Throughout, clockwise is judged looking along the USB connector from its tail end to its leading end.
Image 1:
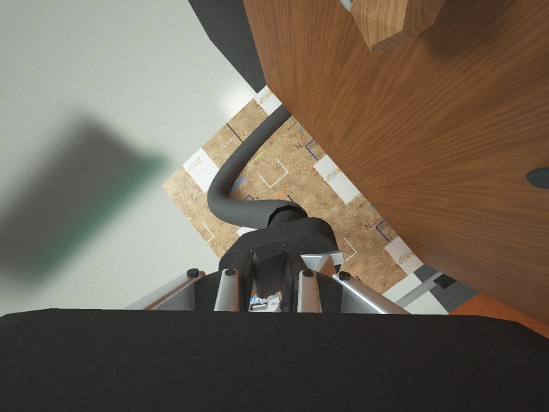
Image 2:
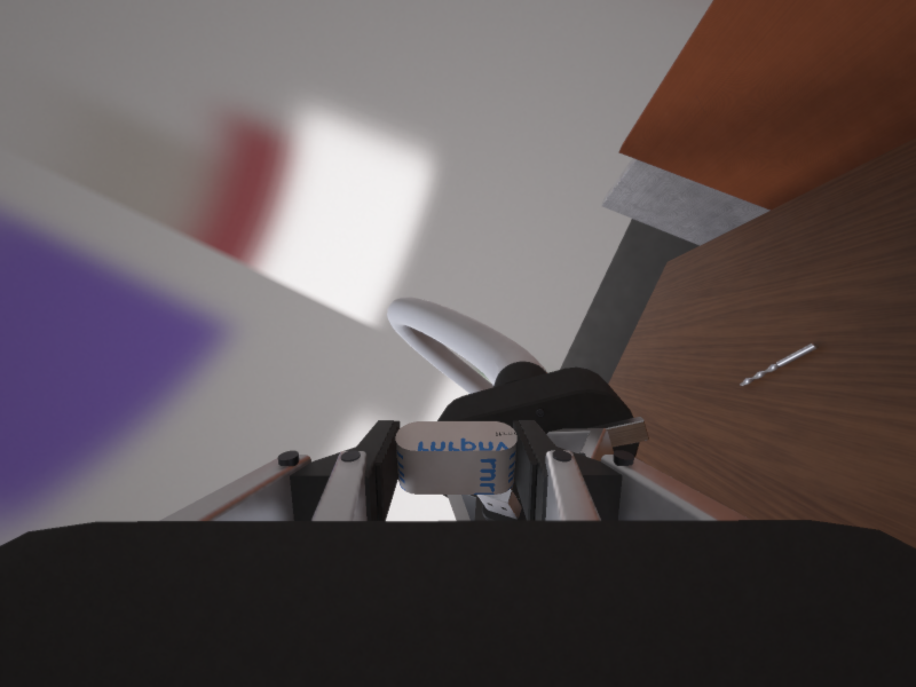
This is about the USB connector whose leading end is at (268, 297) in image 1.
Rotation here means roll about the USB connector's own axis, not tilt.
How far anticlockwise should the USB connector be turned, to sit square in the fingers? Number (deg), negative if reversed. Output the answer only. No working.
-24.9
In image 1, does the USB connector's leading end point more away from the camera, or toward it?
Away
